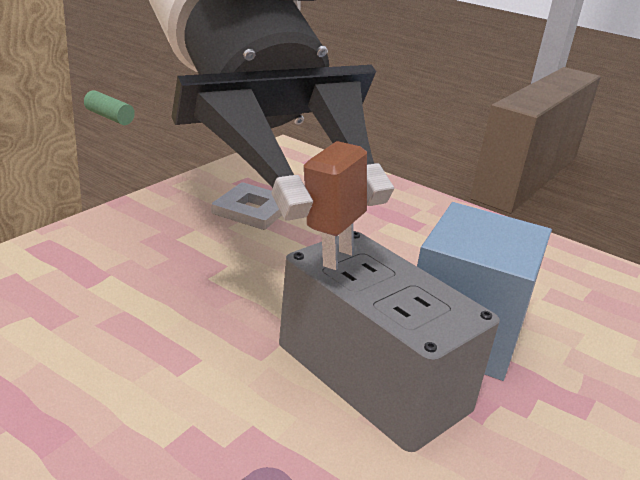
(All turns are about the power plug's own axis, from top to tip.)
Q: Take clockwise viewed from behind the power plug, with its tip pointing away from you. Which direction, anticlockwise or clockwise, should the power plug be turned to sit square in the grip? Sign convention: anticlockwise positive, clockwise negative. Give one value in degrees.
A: -28
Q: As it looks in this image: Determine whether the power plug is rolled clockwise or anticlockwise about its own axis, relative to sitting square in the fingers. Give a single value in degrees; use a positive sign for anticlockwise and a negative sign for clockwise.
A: 28
